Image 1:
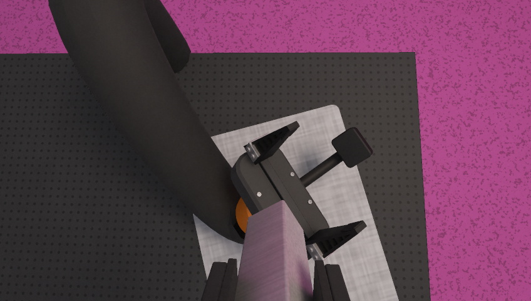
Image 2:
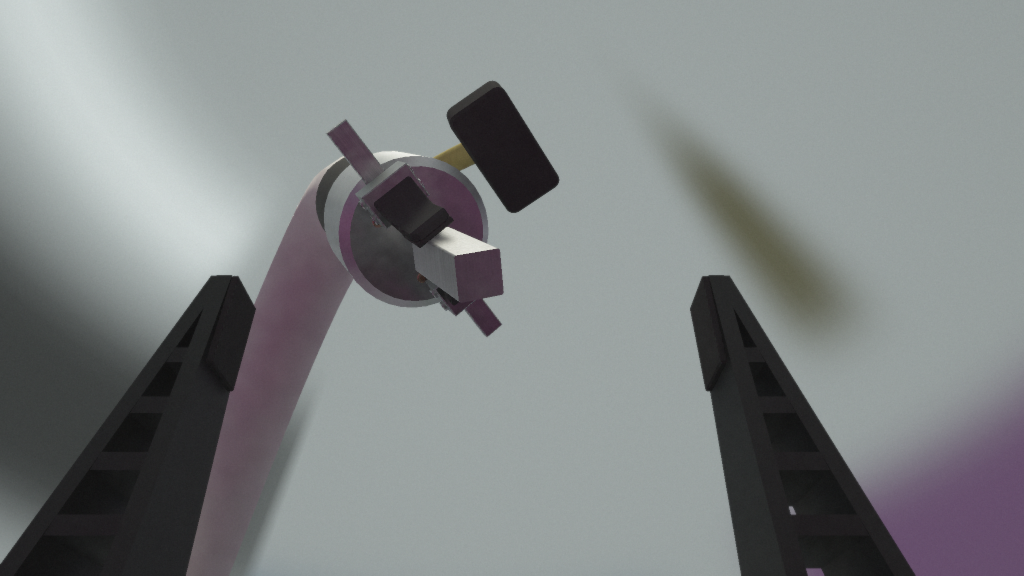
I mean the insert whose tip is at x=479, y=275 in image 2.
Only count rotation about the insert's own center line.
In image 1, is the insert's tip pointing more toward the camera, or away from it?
Away
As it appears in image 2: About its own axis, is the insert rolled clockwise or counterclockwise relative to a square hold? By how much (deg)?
Clockwise, 30.6 degrees
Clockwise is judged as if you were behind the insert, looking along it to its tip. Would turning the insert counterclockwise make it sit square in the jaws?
No
